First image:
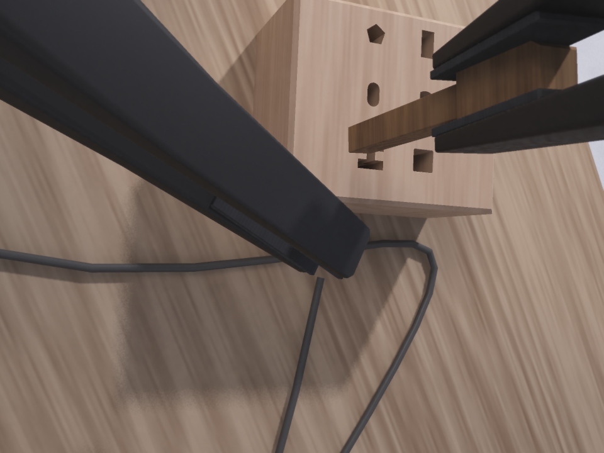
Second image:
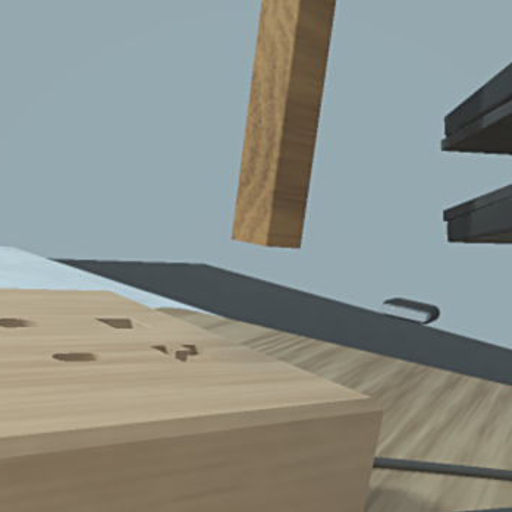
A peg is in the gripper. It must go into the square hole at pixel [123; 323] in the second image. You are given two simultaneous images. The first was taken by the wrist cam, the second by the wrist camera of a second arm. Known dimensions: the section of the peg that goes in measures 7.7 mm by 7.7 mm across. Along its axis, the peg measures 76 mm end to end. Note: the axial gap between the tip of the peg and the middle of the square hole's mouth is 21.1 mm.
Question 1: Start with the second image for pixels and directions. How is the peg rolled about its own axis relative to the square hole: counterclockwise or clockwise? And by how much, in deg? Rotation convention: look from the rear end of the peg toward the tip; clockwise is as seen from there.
counterclockwise, 4 deg
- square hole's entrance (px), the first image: x=423, y=160
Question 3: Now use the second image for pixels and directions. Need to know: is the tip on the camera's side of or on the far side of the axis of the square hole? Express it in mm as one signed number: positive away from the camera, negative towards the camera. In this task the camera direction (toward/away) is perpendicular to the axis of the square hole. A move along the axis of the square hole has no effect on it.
-28.2
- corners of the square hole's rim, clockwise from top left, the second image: x=94, y=318, x=130, y=318, x=153, y=328, x=116, y=328
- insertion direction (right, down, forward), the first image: [-0.35, 0.02, 0.93]
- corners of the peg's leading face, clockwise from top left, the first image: x=348, y=126, x=370, y=128, x=371, y=153, x=348, y=152
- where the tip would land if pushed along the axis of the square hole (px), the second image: x=244, y=377
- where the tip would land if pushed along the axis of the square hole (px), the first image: x=331, y=150
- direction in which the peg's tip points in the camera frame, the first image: [-0.38, 0.03, 0.92]
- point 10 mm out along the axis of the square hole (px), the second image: x=130, y=270
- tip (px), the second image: x=265, y=243
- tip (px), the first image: x=359, y=140
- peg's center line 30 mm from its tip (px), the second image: x=294, y=36
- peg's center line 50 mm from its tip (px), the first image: x=466, y=103
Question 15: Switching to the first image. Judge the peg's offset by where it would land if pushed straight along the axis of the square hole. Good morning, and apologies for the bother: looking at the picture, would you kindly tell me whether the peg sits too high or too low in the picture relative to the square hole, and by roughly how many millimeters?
Too high, by 12.0 mm
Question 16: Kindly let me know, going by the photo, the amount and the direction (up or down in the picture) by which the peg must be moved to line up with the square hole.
Down, 12.0 mm
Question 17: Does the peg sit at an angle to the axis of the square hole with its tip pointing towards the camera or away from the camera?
towards
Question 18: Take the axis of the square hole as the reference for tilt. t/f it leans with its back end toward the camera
false
